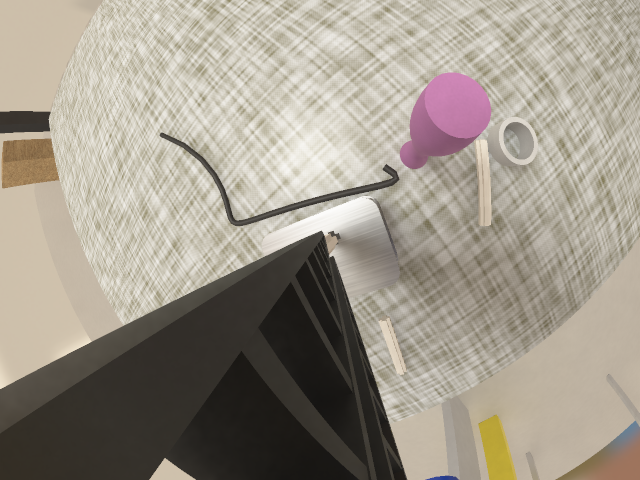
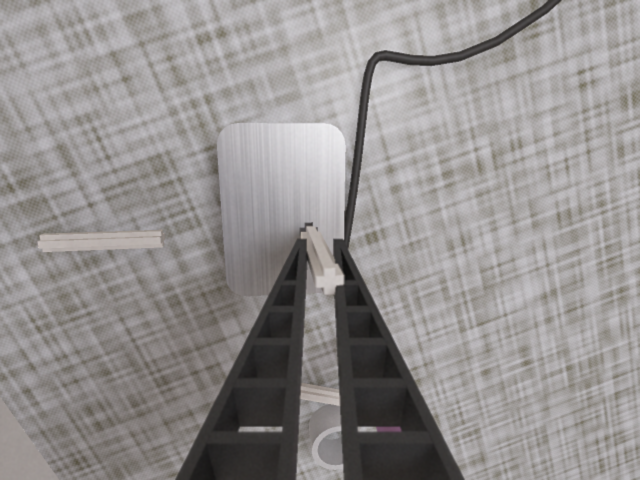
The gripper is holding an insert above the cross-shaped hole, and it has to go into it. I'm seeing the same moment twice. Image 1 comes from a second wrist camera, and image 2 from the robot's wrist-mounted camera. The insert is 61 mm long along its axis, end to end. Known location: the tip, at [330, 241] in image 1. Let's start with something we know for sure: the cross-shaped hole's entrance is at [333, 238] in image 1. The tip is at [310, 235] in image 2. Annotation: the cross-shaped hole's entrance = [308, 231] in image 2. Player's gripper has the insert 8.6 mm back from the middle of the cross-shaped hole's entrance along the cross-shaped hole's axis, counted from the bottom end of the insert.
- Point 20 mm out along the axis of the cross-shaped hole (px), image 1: [325, 245]
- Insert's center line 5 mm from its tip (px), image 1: [328, 243]
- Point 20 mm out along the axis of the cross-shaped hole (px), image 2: [312, 241]
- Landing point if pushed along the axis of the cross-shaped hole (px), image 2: [308, 231]
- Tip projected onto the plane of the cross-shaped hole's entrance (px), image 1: [333, 238]
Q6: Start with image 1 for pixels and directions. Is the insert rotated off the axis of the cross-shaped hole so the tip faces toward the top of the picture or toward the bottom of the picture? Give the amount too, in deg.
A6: 0°
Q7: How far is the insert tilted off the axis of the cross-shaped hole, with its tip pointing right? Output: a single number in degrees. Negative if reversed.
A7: 0
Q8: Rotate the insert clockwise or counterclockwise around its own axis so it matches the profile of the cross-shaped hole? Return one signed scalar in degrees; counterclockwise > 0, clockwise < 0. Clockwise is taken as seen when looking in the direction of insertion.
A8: 0
